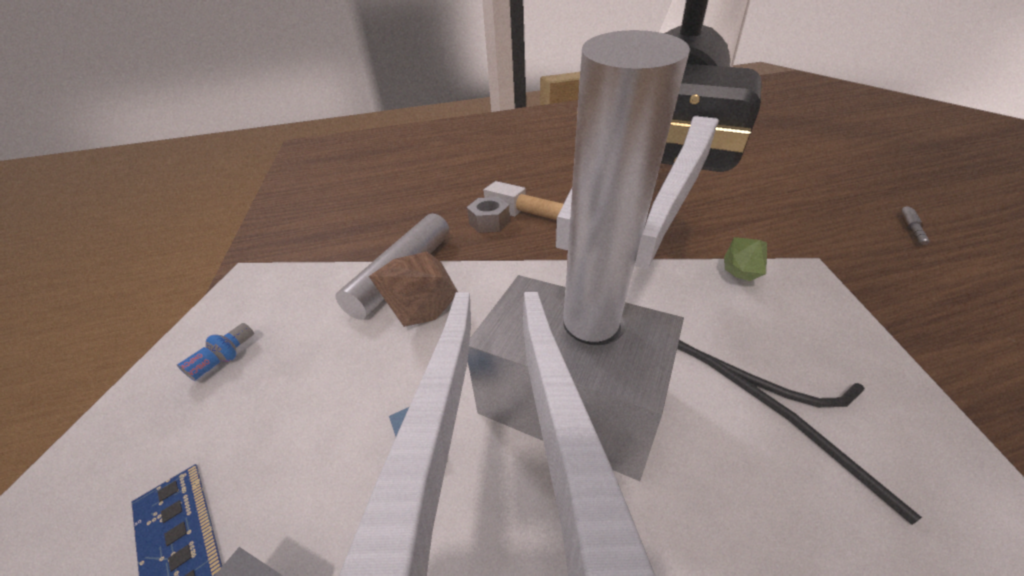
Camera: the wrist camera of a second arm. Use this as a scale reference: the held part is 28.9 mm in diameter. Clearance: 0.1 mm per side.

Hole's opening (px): (593, 322)
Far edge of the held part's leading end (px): (593, 297)
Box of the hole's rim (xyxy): [566, 304, 621, 342]
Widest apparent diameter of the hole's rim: 55 px
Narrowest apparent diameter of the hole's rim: 37 px
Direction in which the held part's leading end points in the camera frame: [0.06, 0.65, 0.76]
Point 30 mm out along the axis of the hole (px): (598, 278)
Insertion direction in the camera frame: [0.05, 0.77, 0.63]
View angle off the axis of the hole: 46.1°
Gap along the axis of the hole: 7 mm
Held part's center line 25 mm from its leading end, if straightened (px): (595, 280)
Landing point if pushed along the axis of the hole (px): (590, 327)

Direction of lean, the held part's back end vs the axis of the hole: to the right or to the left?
Right

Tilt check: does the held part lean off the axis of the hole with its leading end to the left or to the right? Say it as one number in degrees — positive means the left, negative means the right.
+1.9

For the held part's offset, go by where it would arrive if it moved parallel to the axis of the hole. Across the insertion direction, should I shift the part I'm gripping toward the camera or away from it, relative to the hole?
I should shift it away from the camera.

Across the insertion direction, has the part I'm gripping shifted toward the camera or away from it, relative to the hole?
It has shifted toward the camera.

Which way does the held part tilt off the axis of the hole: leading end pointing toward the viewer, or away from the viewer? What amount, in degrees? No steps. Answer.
9.8° away

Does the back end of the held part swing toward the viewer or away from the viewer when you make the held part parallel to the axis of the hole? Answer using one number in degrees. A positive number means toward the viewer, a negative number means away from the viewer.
-9.8
